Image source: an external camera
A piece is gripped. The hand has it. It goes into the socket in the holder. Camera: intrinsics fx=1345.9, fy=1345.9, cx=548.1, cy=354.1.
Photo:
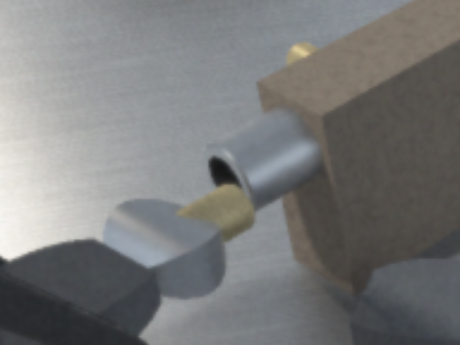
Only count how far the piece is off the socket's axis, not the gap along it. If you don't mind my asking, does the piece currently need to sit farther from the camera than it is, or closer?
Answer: farther

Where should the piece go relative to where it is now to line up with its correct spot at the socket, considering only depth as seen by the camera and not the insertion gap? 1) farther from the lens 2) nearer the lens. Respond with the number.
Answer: 1

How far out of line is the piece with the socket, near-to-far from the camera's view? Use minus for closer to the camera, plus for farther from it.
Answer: -4.7 mm

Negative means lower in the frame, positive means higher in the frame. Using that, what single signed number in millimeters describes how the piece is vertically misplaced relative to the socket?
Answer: -3.8 mm

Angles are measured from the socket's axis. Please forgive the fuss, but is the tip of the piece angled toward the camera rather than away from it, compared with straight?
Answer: No
